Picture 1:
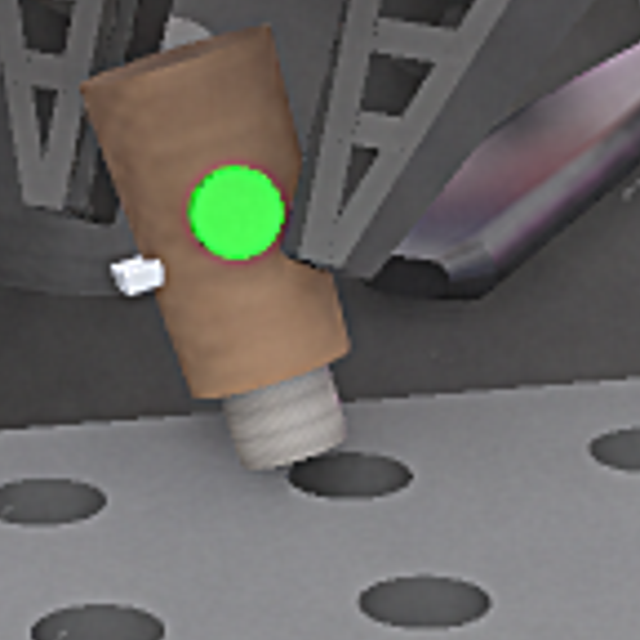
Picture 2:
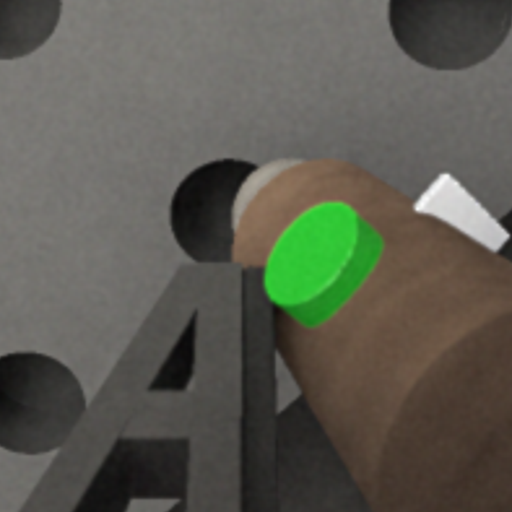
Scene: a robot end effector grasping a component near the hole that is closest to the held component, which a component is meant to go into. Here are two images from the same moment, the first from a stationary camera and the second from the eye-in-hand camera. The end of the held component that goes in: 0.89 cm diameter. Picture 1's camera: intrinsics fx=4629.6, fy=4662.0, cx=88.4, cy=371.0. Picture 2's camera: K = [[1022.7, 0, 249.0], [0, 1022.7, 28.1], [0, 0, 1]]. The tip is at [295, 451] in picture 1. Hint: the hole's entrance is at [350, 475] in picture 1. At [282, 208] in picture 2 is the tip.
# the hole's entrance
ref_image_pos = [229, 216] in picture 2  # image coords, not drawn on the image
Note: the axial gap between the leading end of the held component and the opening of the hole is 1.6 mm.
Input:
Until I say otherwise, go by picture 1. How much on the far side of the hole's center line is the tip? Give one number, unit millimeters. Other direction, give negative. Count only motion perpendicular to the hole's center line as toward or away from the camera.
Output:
1.2
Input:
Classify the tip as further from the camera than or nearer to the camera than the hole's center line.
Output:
further
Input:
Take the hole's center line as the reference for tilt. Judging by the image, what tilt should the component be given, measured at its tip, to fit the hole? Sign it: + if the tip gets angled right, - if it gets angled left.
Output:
-17°
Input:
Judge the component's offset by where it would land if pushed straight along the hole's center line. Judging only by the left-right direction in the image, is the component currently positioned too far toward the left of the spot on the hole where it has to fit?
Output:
Yes
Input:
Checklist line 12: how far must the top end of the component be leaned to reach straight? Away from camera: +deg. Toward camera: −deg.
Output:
-11°
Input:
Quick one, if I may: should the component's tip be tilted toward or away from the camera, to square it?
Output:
Away
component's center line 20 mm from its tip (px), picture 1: [220, 209]
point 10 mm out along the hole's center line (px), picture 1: [349, 355]
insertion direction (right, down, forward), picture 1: [0.02, 0.94, 0.35]
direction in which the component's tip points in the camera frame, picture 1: [0.30, 0.94, 0.14]
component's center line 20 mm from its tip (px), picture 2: [401, 330]
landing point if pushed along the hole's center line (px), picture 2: [282, 201]
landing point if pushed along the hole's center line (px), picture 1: [295, 470]
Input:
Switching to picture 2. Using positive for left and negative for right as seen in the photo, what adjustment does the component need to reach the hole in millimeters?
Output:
+4.3 mm
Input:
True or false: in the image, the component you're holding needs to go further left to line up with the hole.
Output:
True
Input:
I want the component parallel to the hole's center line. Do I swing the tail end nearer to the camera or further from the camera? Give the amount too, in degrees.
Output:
0°
